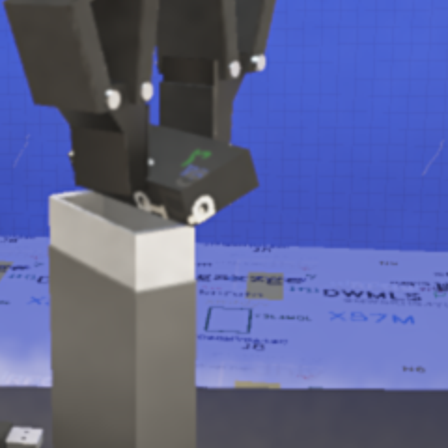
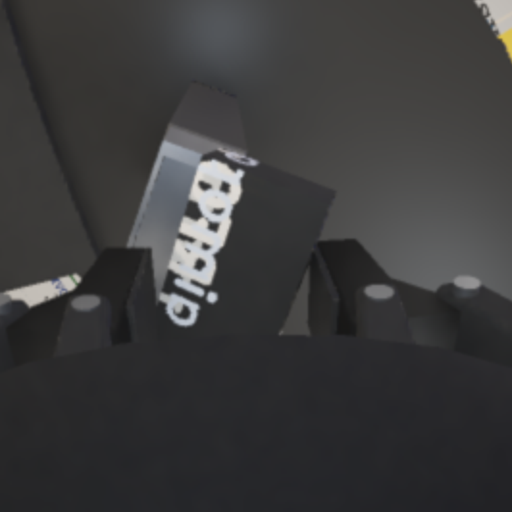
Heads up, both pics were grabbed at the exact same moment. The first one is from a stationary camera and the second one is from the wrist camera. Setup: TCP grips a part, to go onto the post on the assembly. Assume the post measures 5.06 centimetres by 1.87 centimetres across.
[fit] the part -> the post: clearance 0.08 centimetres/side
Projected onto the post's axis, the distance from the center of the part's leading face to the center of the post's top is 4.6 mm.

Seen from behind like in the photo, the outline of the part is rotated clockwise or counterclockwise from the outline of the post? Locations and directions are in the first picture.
counterclockwise

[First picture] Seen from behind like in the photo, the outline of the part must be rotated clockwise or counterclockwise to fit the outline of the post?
clockwise

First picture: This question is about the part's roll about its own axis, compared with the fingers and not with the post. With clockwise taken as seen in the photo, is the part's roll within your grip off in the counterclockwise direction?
No

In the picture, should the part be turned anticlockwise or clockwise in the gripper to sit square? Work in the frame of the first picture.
anticlockwise

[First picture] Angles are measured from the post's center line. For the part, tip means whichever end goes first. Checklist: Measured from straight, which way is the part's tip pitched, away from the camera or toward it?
The tip is pitched 11.6° away from the camera.

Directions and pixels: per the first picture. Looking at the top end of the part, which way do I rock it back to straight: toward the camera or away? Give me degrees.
Away from the camera, 11.6°

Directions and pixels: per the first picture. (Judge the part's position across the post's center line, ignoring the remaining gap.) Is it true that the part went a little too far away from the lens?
Yes

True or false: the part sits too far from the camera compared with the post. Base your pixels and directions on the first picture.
True

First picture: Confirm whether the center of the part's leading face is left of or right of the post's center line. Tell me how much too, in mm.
Right, 13.6 mm

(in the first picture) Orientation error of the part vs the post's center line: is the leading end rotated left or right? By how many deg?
Right, 15.6°

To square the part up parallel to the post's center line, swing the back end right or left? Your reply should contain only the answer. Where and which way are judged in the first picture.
Right
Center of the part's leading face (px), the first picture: [164, 187]
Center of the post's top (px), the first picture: [117, 210]
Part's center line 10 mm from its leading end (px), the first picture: [155, 157]
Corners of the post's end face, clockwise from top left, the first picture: [49, 195], [101, 187], [194, 225], [136, 235]
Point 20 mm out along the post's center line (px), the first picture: [117, 143]
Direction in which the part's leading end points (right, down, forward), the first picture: [0.33, 0.87, 0.38]
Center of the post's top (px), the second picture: [167, 258]
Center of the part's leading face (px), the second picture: [236, 289]
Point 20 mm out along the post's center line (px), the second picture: [156, 303]
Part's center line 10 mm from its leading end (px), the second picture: [222, 307]
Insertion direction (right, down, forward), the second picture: [0.00, -0.24, 0.97]
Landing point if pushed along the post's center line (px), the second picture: [236, 279]
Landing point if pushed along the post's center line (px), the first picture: [164, 201]

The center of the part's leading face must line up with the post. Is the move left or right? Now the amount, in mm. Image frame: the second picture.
Left, 15.9 mm

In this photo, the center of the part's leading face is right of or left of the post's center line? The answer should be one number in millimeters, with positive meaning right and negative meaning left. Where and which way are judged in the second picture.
+15.9

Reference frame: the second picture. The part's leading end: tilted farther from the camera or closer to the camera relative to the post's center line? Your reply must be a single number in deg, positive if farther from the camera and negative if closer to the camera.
+4.0

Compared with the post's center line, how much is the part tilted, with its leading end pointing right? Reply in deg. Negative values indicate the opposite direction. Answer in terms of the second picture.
+19.0

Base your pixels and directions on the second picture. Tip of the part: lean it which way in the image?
Left
